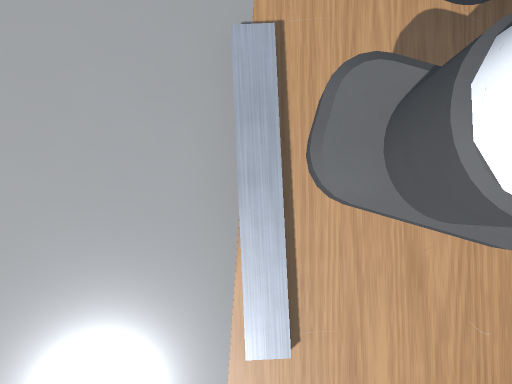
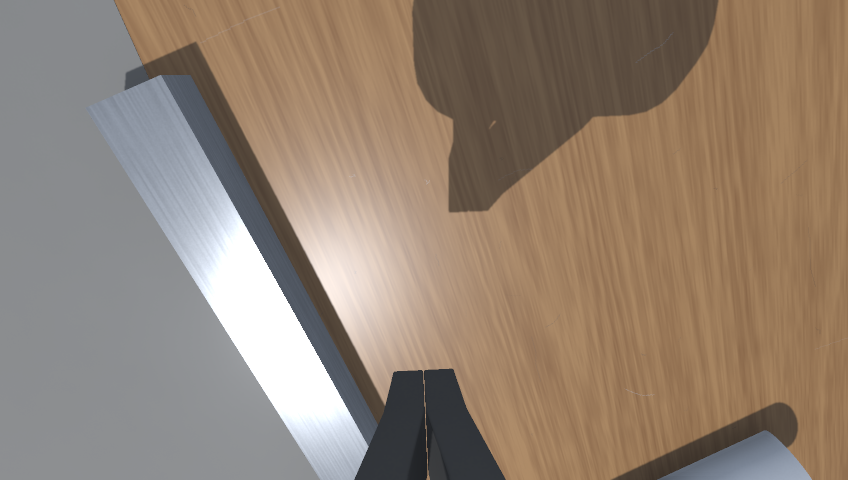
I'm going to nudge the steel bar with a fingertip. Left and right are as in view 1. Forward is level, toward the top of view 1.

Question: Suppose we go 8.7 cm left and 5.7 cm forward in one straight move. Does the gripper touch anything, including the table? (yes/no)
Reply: no
